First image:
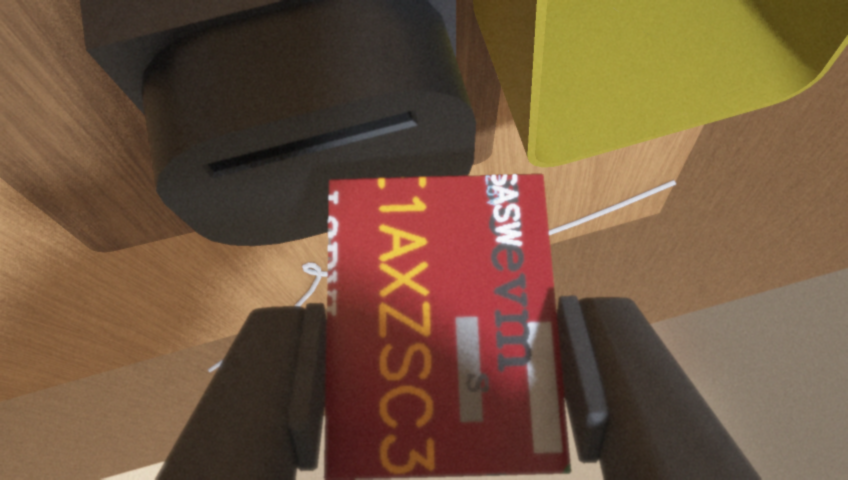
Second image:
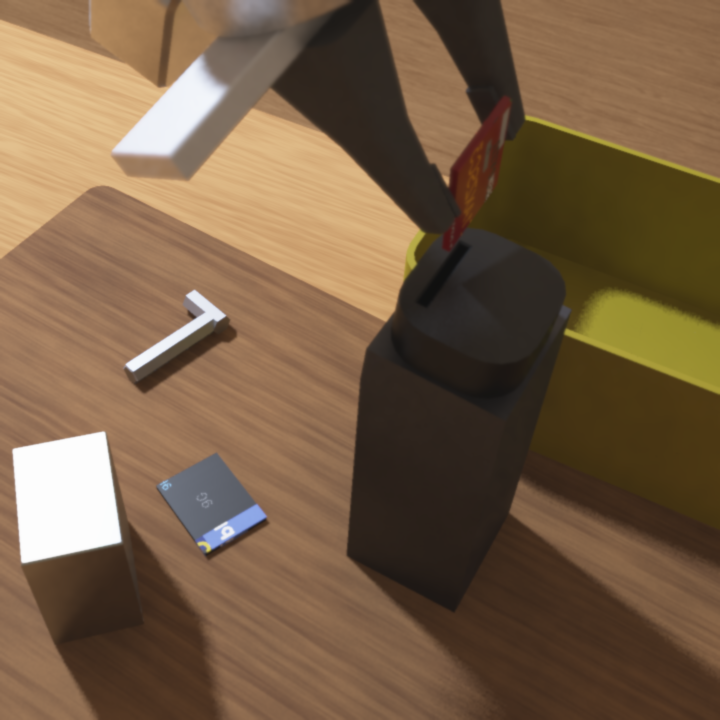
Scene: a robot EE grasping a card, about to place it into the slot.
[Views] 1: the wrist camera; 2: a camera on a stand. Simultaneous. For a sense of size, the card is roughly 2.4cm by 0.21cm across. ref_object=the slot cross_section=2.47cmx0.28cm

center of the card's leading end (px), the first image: (436, 179)
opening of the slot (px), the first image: (312, 144)
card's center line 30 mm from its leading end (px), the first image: (446, 455)
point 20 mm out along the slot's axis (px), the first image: (349, 303)
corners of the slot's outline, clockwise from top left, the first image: (206, 166), (412, 112), (413, 124), (214, 175)
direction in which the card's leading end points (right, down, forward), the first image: [-0.03, -0.95, 0.32]
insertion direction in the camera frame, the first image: [-0.25, -0.92, 0.31]
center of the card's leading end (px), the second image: (469, 216)
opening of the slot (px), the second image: (444, 273)
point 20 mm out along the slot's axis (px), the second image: (459, 215)
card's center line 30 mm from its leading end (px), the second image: (481, 138)
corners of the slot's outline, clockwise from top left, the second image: (460, 241), (470, 246), (426, 306), (416, 301)
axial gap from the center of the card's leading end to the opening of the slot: 0.88 cm
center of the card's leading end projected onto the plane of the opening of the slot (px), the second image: (462, 241)
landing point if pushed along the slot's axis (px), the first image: (416, 113)
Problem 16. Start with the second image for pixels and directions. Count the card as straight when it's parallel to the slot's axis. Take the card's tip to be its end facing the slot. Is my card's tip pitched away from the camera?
Yes.
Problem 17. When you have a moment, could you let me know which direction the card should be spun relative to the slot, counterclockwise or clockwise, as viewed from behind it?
Counterclockwise
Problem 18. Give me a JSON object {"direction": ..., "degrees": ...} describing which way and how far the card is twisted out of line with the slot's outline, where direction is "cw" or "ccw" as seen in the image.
{"direction": "cw", "degrees": 2}
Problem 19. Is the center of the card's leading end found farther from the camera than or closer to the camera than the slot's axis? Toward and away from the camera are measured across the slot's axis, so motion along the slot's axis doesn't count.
farther
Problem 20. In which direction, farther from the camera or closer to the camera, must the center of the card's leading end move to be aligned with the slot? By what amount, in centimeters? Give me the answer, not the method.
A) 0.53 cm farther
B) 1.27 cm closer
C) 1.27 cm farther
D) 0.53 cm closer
B
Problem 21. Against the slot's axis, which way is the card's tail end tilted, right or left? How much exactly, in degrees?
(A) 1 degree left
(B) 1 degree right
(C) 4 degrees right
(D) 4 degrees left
D
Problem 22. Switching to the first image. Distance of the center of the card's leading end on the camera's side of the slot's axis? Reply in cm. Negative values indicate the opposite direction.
0.11
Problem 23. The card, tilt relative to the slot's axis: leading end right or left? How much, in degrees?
right, 13 degrees
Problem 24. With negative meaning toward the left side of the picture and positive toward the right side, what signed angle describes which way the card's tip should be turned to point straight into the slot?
-13°
